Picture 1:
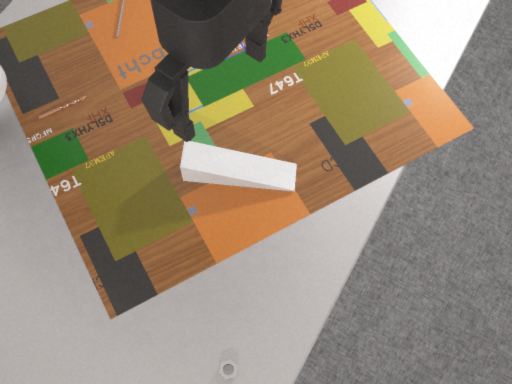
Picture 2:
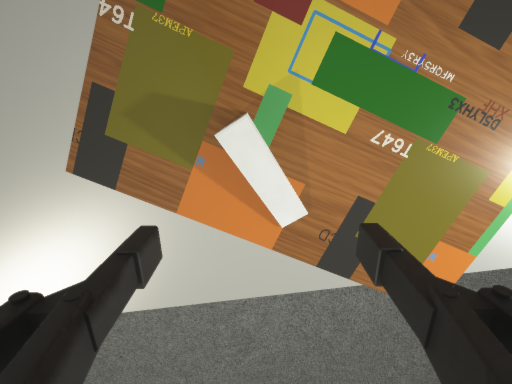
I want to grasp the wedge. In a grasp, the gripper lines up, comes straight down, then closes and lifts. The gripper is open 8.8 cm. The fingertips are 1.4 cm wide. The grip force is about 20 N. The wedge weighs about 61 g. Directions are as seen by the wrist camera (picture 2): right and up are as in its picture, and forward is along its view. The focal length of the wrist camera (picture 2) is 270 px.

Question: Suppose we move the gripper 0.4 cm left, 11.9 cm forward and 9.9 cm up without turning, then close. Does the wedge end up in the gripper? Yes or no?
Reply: No
